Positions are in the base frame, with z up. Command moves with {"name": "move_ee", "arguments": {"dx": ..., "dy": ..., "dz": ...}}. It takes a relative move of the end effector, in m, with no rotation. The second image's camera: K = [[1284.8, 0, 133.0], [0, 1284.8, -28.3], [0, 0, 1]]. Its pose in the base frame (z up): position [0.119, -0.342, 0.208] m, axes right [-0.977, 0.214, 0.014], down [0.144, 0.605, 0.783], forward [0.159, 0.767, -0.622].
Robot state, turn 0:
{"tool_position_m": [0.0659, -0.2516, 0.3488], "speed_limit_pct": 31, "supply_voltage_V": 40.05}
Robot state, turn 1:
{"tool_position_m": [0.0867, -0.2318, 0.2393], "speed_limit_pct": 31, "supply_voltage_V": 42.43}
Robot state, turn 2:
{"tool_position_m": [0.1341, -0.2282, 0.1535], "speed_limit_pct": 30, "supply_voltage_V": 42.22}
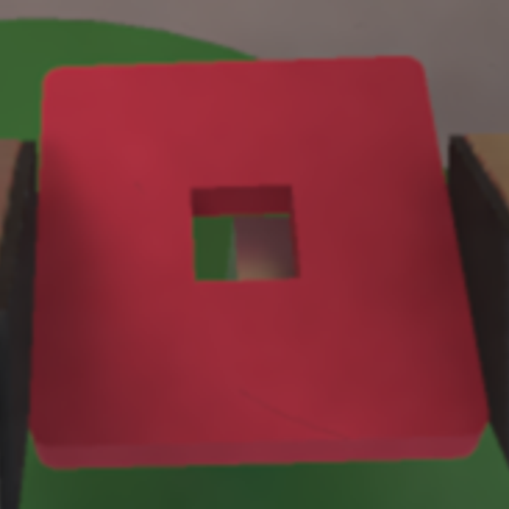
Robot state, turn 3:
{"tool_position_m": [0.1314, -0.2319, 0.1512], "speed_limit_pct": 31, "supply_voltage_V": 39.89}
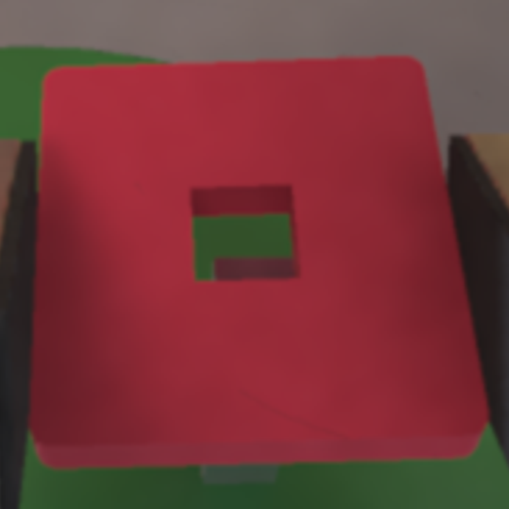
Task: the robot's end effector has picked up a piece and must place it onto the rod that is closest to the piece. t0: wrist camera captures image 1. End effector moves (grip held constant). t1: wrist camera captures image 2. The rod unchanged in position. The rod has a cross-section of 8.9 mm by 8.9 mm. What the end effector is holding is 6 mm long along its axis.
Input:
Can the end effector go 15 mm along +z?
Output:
{"name": "move_ee", "arguments": {"dx": 0.0000, "dy": 0.0000, "dz": 0.0150}}

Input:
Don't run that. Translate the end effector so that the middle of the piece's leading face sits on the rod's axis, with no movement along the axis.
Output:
{"name": "move_ee", "arguments": {"dx": -0.0021, "dy": 0.0005, "dz": 0.0006}}

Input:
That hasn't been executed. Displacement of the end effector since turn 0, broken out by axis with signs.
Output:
[0.0655, 0.0197, -0.1976]
